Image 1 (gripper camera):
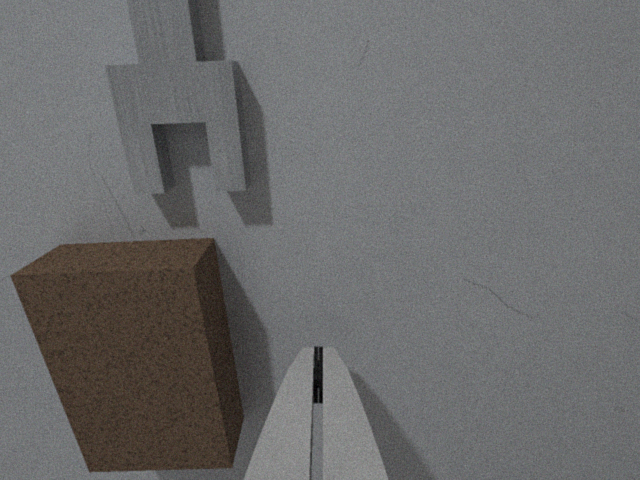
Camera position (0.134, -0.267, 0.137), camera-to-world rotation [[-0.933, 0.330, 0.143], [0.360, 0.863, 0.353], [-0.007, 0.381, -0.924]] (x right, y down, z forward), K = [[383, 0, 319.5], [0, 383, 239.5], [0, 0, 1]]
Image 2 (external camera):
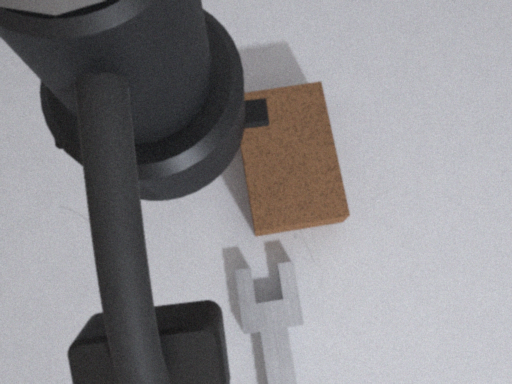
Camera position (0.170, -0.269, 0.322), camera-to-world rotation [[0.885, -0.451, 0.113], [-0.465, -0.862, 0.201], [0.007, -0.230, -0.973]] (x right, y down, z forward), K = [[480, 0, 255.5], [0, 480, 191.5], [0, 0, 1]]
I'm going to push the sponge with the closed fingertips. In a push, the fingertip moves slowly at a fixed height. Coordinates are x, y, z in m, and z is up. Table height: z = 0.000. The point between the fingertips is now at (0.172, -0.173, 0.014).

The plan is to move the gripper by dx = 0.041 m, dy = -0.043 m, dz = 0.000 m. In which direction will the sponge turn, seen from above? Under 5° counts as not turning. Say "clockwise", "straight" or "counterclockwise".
counterclockwise
